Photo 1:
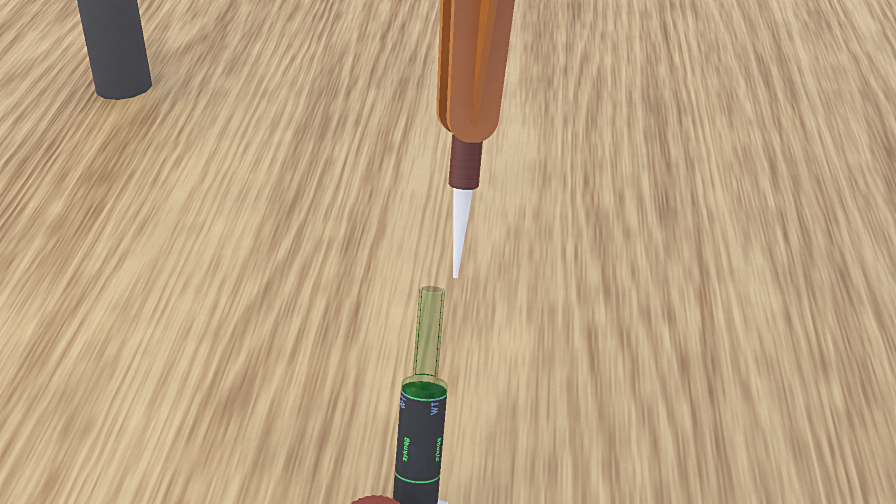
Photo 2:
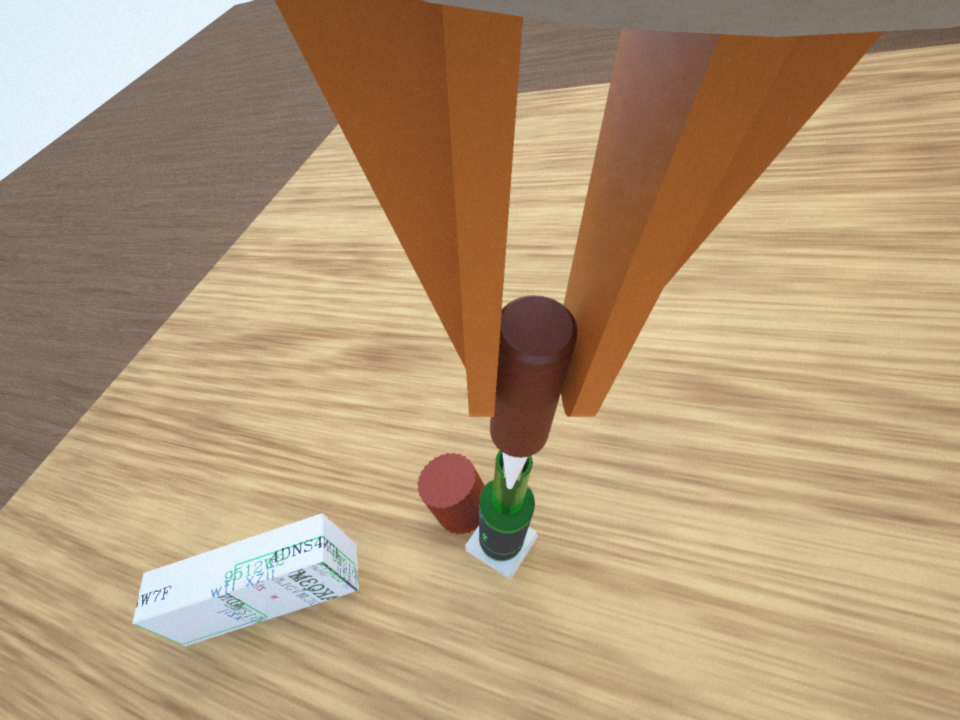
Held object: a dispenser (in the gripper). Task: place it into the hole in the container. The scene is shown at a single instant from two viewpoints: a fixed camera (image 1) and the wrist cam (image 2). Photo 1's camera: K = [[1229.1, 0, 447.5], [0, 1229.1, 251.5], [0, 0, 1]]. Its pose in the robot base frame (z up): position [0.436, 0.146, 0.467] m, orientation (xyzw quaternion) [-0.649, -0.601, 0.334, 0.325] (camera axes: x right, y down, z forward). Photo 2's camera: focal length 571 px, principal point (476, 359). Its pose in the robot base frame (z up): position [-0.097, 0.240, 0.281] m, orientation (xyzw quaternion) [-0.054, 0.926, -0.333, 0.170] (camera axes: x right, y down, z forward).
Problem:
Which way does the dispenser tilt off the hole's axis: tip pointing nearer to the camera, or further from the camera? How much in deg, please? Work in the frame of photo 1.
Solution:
0°
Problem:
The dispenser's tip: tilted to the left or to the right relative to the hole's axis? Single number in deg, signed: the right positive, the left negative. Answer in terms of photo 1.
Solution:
0
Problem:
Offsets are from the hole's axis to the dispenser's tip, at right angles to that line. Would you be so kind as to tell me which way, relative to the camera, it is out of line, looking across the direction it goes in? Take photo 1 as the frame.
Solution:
Away from the camera
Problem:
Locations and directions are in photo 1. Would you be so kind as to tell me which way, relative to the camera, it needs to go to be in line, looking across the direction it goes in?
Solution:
Toward the camera
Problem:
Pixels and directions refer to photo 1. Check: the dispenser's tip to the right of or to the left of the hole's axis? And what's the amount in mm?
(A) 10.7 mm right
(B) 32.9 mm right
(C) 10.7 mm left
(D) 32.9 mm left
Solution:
A
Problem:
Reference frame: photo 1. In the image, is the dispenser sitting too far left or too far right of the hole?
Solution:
Right
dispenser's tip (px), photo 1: (455, 277)
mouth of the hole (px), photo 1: (432, 289)
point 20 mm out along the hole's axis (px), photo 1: (435, 249)
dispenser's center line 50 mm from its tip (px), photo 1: (464, 175)
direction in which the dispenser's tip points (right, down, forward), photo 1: [-0.08, 0.96, 0.27]
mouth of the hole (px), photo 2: (514, 461)
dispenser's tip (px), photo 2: (509, 485)
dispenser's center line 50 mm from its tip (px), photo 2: (520, 422)
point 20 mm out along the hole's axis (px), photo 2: (517, 438)
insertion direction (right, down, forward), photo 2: [0.00, 0.50, 0.87]
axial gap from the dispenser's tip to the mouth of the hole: 6.7 mm
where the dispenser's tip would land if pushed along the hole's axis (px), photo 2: (508, 492)
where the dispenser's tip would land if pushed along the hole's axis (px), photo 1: (454, 290)
